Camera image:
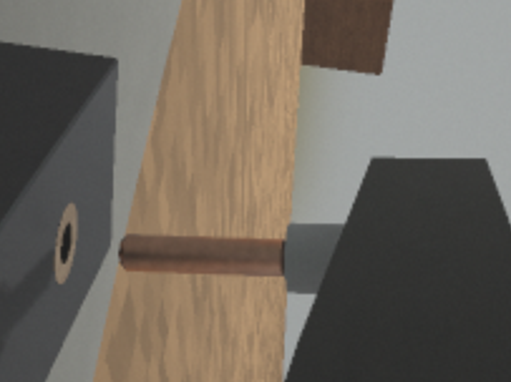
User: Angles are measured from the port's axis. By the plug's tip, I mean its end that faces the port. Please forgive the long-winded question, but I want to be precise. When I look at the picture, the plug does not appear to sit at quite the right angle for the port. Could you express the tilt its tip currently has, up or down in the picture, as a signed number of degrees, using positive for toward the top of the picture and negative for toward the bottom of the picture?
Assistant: -6°
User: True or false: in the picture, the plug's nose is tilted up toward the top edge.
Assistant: False
